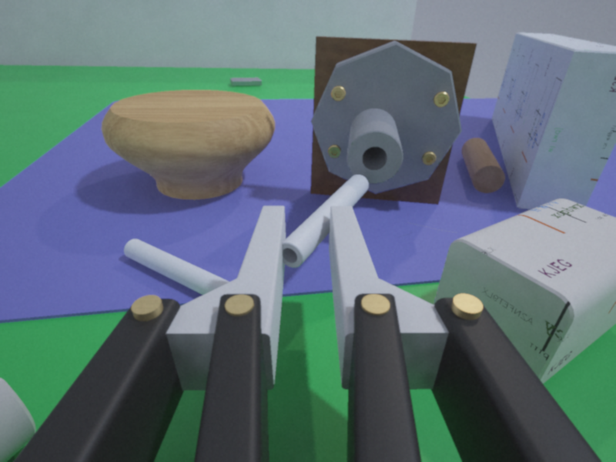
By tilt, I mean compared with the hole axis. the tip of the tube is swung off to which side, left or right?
right

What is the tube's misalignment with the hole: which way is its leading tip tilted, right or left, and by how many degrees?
Right, 18 degrees

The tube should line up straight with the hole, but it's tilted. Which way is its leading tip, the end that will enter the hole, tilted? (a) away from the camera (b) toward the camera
a

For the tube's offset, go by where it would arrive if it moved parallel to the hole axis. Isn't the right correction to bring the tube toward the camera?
Yes

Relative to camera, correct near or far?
Near

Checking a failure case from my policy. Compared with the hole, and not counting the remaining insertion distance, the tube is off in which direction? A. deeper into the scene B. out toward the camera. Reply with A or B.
A

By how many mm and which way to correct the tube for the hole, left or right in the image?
5 mm right
